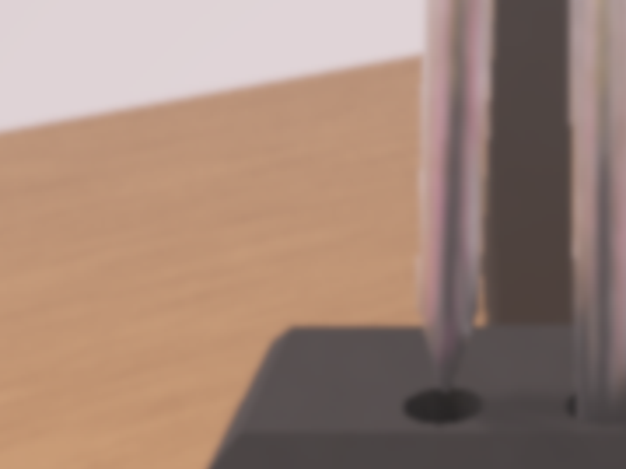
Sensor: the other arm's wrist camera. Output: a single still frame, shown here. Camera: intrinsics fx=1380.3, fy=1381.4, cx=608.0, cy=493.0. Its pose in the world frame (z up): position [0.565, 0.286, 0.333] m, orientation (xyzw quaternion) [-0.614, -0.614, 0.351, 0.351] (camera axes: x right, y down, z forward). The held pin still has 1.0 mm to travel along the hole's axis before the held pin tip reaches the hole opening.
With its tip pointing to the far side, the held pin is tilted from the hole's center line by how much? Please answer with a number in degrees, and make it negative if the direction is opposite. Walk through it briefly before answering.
If it were straight, the held pin would be seen about 64° from end-on
It's seen about 63° from end-on
Its top leans 64 - 63 = 1° to the near side, so its tip points to the far side
=> +1
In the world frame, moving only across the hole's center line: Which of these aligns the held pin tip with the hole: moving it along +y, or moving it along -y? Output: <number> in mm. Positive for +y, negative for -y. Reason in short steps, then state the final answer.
Move right ≈ -0.2 mm, along [-0.13, 0.99, 0.00]
Move to the far side ≈ -0.2 mm, along [-0.99, -0.13, 0.00]
y: -0.2 × 0.99 + -0.2 × -0.13 = -0.2 mm
=> -0.2
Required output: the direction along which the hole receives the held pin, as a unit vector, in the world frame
[0.00, 0.00, -1.00]
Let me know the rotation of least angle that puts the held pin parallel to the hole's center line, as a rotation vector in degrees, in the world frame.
[5, 0, 0]
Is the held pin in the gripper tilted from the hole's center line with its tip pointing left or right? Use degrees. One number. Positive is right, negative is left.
-5
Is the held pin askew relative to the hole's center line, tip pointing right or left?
Left
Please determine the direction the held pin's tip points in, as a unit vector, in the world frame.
[-0.01, -0.09, -1.00]
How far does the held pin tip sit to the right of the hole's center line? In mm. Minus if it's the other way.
+0.2
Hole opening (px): (443, 405)
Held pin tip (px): (445, 390)
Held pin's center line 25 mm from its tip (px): (458, 18)
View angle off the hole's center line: 63 degrees
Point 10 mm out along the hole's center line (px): (434, 269)
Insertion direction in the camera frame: [0.00, 0.86, 0.51]
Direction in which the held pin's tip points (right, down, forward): [-0.09, 0.86, 0.51]
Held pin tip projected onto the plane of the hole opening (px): (446, 403)
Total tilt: 5 degrees
